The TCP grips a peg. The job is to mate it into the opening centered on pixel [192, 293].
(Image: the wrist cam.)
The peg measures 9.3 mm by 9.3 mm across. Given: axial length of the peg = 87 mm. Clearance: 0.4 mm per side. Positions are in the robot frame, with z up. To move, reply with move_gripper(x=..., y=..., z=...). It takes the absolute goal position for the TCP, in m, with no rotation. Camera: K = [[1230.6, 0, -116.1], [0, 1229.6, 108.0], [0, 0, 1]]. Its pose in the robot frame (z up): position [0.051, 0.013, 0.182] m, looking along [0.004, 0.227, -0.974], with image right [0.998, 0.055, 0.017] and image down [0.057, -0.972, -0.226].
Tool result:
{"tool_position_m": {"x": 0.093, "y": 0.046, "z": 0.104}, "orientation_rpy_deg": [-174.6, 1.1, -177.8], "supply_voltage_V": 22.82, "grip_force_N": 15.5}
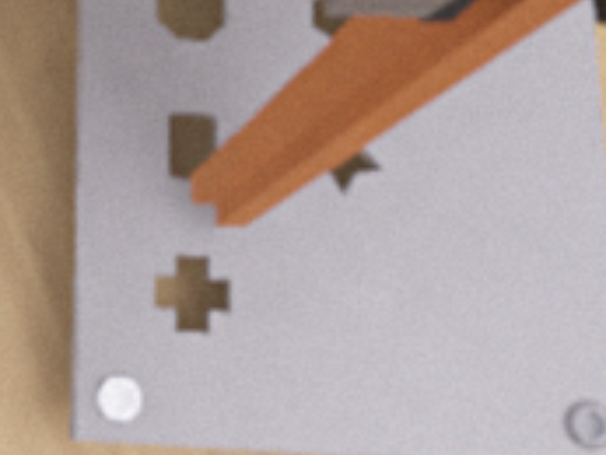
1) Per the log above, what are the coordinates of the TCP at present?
{"x": 0.093, "y": 0.046, "z": 0.104}
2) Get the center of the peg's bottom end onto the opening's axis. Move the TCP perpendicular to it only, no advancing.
move_gripper(x=0.091, y=0.034, z=0.104)
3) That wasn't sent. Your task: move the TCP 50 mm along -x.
move_gripper(x=0.043, y=0.046, z=0.104)
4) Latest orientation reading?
[-174.6, 1.1, -177.8]
